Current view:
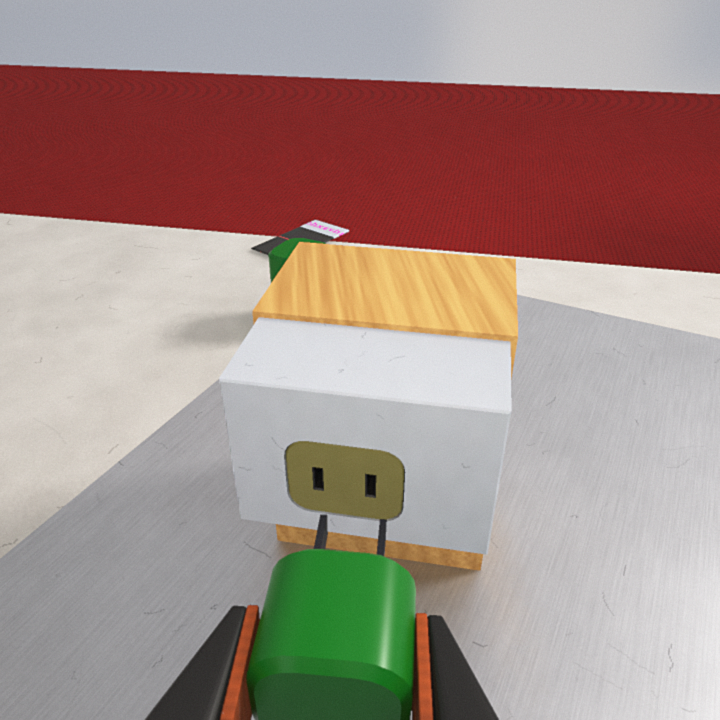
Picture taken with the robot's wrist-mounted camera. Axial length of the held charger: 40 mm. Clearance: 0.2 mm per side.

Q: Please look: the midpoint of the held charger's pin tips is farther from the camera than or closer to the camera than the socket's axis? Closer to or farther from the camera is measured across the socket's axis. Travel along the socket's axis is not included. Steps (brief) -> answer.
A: Tip at (353, 525), socket at (344, 482)
Gap along the axis ≈ 14.6 mm
Pushed straight in, it lands at (365, 478)
Its miss has a component of 9.9 px closer to the camera
Scale that way ≈ 3.03 px/mm
Offset = 9.9 / 3.03 = 3.3 mm
So: Closer
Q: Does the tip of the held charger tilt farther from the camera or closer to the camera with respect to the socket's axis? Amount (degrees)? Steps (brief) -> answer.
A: If it were straight, the held charger would be seen about 49° from end-on
It's seen about 50° from end-on
Its rear end leans 50 - 49 = 1° farther from the camera, so its tip points closer to the camera
So: Closer, 1°
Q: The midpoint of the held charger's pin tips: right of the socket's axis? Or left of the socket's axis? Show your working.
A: Tip at (353, 525), socket at (344, 482)
Gap along the axis ≈ 14.6 mm
Pushed straight in, it lands at (365, 478)
Its miss has a component of 19.7 px right
Scale that way ≈ 4.24 px/mm
Offset = 19.7 / 4.24 = 4.6 mm
So: Right
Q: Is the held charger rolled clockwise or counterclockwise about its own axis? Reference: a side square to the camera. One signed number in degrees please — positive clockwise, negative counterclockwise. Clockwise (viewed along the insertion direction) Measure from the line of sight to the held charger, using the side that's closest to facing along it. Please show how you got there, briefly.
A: Across its tip, its midline runs from (320, 522) to (386, 528)
Square to the camera, that would run from (320, 520) to (386, 530)
So it's rolled about 5° counterclockwise
So: -5
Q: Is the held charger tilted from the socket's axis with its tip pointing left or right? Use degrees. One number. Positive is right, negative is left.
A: -5
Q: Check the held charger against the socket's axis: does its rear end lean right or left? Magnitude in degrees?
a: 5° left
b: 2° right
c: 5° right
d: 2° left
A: c
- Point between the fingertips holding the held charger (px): (337, 635)
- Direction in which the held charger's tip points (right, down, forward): [0.09, -0.57, 0.82]
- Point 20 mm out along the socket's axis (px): (324, 548)
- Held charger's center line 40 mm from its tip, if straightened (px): (305, 710)
